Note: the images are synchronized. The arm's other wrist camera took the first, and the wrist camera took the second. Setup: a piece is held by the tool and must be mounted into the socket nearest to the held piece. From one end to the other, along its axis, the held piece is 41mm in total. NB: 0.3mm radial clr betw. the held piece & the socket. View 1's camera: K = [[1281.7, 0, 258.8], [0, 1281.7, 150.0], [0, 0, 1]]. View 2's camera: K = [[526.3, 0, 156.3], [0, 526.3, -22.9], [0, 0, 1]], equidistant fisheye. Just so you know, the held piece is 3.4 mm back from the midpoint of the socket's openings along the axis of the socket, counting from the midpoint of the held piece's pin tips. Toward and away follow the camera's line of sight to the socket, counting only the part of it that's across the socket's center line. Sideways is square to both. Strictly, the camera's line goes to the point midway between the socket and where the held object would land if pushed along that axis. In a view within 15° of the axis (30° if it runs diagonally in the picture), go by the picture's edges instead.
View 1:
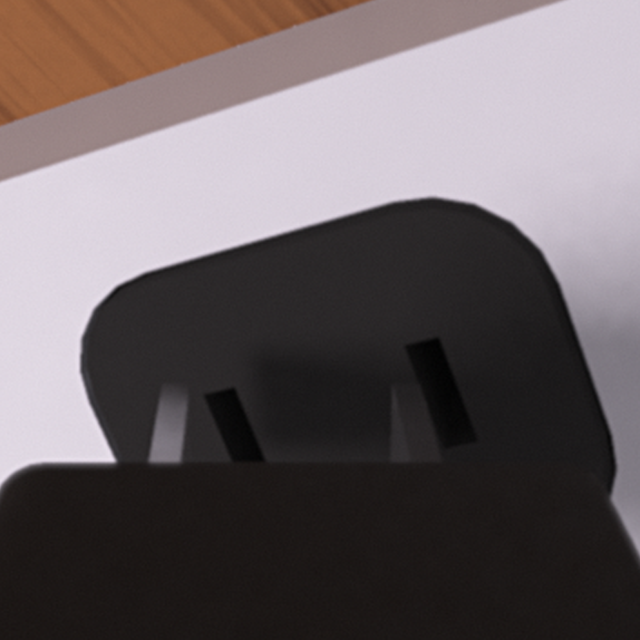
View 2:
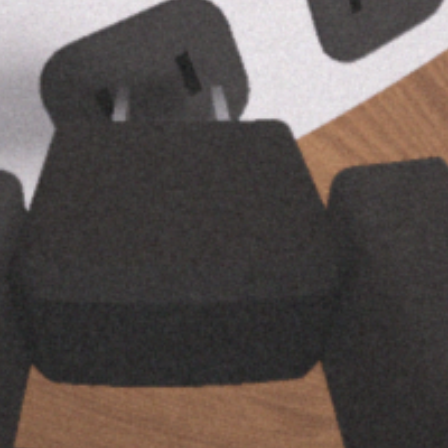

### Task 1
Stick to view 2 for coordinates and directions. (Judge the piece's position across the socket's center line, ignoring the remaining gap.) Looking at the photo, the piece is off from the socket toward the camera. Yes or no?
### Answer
No

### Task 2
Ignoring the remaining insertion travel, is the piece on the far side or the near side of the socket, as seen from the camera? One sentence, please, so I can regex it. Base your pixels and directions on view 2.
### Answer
It is on the far side.

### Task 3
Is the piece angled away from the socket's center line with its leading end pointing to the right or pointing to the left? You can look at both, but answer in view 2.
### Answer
Right

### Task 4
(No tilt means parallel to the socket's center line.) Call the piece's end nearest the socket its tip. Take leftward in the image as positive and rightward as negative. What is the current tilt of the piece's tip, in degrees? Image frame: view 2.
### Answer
-14°

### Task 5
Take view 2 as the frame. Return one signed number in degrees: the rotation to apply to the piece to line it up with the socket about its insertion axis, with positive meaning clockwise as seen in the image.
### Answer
-21

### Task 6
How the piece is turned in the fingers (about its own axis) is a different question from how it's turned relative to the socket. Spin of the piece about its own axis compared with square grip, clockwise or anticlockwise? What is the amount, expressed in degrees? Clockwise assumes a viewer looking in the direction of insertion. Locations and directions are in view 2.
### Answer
0°

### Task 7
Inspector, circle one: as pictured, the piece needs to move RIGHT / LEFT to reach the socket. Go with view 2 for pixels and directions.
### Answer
Left

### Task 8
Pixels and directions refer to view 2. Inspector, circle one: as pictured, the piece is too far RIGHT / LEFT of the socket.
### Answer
Right
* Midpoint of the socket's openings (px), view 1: [338, 417]
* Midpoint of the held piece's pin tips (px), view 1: [290, 432]
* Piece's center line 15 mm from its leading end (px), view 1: [298, 587]
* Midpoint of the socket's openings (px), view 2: [149, 92]
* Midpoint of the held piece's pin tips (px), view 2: [169, 104]
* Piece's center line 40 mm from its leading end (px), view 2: [179, 341]
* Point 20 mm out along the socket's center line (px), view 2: [187, 157]
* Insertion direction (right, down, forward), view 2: [-0.22, -0.16, 0.96]
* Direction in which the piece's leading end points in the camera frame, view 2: [0.00, -0.25, 0.97]
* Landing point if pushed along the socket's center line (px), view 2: [163, 95]
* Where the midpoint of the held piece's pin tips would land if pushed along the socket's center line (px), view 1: [302, 402]

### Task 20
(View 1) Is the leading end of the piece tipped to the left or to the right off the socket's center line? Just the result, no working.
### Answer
Left

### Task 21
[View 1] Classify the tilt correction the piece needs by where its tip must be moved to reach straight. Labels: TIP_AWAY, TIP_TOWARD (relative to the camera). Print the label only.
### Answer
TIP_TOWARD
